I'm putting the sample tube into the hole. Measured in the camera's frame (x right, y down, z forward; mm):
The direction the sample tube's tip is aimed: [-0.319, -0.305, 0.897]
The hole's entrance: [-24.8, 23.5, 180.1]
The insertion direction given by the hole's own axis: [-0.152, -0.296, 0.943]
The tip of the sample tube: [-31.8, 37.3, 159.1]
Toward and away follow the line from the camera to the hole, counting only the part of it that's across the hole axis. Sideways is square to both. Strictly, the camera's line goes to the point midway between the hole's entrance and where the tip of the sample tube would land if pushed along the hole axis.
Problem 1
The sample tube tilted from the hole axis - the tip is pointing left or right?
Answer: Left

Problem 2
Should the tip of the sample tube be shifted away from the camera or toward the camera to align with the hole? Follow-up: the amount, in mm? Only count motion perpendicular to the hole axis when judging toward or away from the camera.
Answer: Toward, 7 mm

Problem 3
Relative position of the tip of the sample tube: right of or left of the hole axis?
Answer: Left

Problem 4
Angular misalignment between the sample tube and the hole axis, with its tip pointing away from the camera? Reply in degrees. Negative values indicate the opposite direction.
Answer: -1
